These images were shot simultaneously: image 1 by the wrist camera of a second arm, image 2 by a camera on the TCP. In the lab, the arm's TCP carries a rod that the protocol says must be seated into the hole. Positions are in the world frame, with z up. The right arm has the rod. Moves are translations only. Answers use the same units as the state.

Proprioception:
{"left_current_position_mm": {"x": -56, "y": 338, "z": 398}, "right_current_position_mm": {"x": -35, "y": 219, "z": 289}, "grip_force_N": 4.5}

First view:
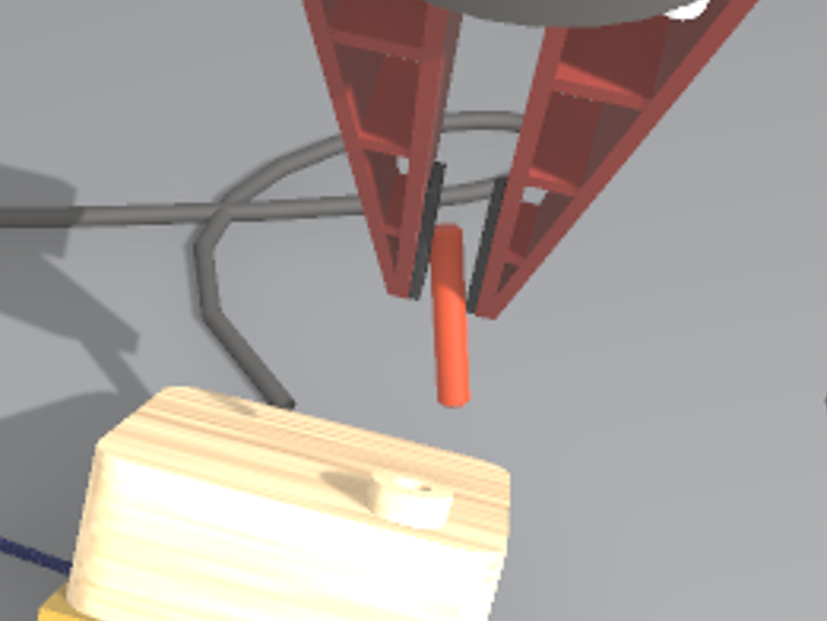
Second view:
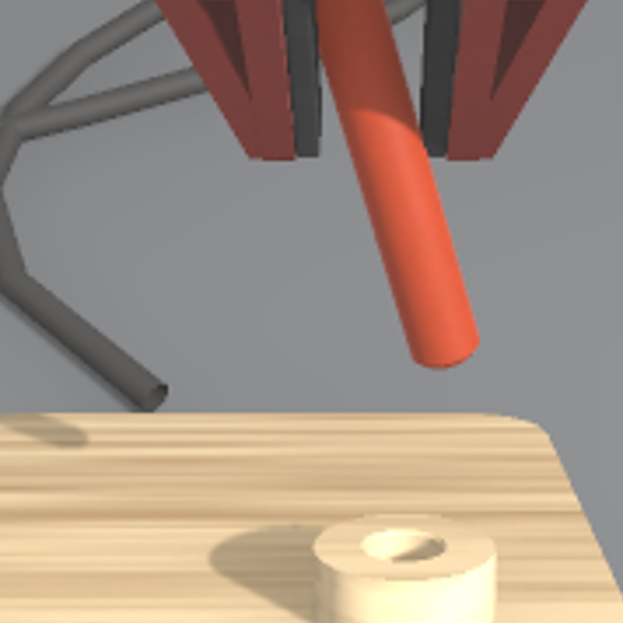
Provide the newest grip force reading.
4.5 N
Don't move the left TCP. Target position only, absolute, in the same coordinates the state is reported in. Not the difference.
{"x": -56, "y": 338, "z": 398}
